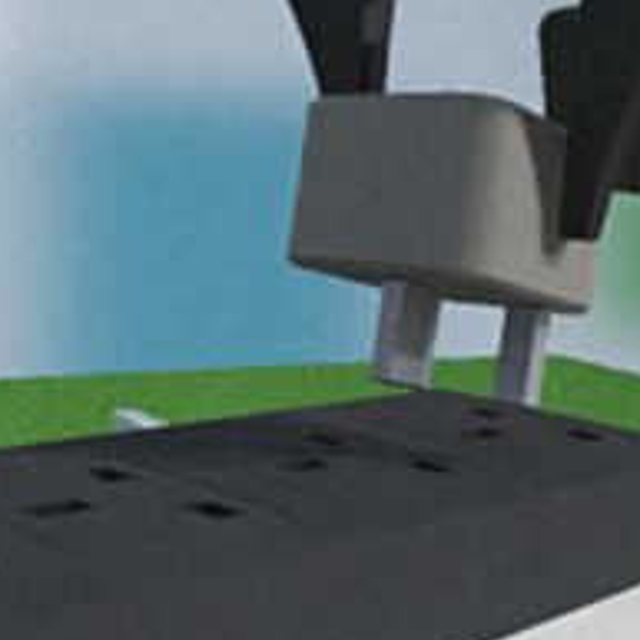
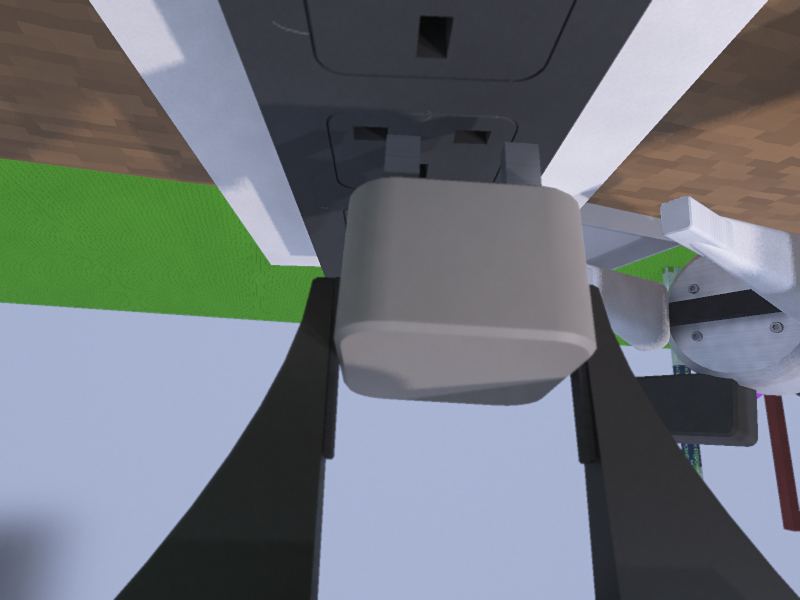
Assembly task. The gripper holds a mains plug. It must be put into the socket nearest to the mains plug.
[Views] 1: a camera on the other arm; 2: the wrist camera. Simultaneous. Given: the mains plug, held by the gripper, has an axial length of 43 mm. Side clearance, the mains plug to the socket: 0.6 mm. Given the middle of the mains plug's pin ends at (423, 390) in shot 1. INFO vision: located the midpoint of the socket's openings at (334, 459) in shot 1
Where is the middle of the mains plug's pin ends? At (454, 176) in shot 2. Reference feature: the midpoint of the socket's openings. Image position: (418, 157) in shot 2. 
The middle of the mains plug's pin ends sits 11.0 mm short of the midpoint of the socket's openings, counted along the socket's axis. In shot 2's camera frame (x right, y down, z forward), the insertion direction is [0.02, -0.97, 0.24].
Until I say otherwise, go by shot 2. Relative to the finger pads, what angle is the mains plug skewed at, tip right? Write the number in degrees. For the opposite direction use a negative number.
+2

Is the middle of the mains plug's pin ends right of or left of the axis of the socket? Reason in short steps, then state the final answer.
Tip at (454, 176), socket at (418, 157)
Gap along the axis ≈ 11.0 mm
Pushed straight in, it lands at (454, 129)
Its miss has a component of 35.7 px right
Scale that way ≈ 4.48 px/mm
Offset = 35.7 / 4.48 = 8.0 mm
=> right

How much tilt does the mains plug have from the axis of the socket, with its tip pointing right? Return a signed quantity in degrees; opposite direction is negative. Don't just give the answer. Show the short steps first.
Tip at (454, 176)
30 mm back along its center line: (453, 308)
If it were straight, that would be at (455, 318)
The difference has a component of 2.9 px left
At about 5.36 px/mm, that's 2.9 / 5.36 = 0.5 mm
Its tail end leans asin(0.5 / 30) = 1° that way, so its tip points right
=> +1

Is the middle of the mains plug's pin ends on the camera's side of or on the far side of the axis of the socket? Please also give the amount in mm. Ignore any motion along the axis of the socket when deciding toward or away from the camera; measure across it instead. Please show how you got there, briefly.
Shot 2: tip at (454, 176), socket at (418, 157)
Shot 1: tip at (423, 390), socket at (334, 459)
Let g be the gap along the axis, d the offset away from shot 2's camera, and s the offset to the right in shot 2
s ≈ 8.0 mm
In shot 2 it looks 3.7 mm out along the axis: 0.87 g + 0.49 d - 0.02 s = 3.7
In shot 1 it looks 11.8 mm out along the axis: 0.97 g - 0.18 d - 0.13 s = 11.8
Solving: g = 11.1 mm, d = -11.8 mm
=> 11.8 mm to the camera's side

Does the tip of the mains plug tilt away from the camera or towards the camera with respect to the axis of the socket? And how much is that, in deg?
11° away

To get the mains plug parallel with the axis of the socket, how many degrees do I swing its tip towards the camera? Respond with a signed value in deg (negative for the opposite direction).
+11

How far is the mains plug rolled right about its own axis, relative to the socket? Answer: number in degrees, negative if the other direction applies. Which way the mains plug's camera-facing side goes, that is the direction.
0
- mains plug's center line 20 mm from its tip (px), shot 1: (442, 264)
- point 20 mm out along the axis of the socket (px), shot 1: (343, 332)
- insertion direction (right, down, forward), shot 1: [-0.01, 0.98, 0.22]
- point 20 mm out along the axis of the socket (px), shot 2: (417, 237)
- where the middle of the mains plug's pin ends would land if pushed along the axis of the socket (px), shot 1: (418, 459)
